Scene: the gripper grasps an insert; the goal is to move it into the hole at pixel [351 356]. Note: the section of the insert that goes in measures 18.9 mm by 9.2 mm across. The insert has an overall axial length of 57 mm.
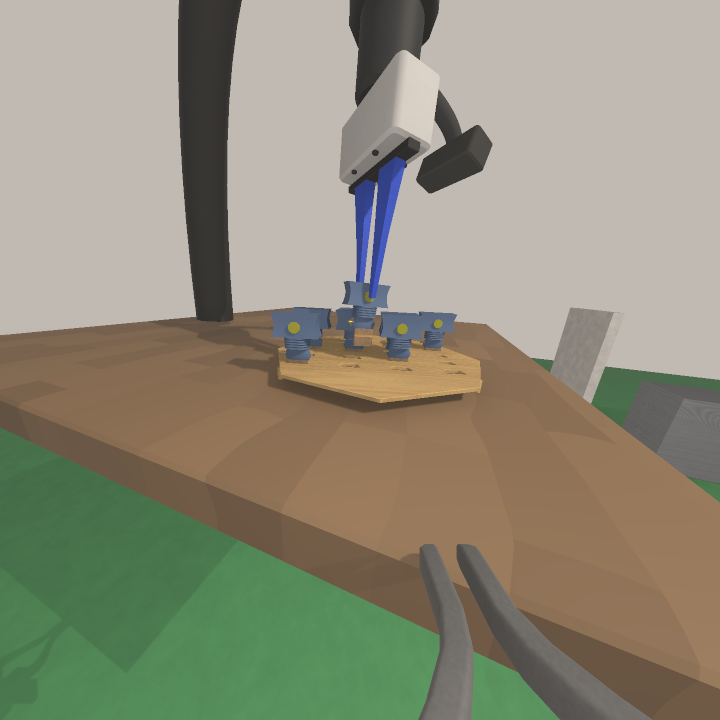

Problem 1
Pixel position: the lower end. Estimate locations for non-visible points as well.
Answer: (361,345)
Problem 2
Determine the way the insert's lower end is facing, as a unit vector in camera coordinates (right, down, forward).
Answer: [-0.09, 0.96, 0.25]
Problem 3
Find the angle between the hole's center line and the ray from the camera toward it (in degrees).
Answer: 74°
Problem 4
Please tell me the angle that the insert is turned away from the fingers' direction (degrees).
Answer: 0°
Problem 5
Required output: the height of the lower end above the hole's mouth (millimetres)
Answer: 13.3 mm
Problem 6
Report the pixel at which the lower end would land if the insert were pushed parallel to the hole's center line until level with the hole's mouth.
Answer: (360,358)
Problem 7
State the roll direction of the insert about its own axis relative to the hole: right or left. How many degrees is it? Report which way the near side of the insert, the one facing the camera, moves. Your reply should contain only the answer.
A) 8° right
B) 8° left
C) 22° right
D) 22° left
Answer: C
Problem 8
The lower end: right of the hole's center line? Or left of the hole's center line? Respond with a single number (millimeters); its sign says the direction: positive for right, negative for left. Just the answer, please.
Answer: 8.8
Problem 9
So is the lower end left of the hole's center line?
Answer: no
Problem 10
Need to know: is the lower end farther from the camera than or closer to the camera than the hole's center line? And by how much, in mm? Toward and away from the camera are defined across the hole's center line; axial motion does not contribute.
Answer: Unclear from this view: somewhere between 13.0 mm closer and 3.0 mm farther. I'd look again from closer, or from another side.
